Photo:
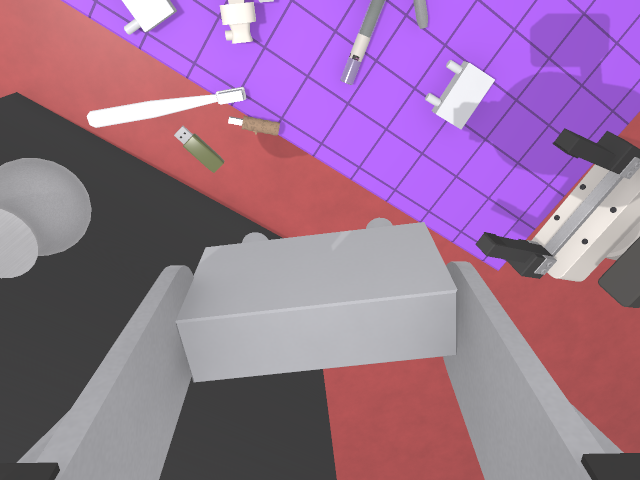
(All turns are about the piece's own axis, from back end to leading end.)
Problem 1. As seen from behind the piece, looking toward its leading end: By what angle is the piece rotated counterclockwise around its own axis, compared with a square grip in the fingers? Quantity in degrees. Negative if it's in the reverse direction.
6
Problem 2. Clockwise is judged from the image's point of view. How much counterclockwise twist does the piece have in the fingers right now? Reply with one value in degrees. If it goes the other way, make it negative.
6
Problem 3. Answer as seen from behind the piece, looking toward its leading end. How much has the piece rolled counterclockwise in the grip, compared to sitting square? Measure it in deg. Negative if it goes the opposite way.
6
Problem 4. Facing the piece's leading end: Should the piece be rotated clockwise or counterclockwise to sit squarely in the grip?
Counterclockwise
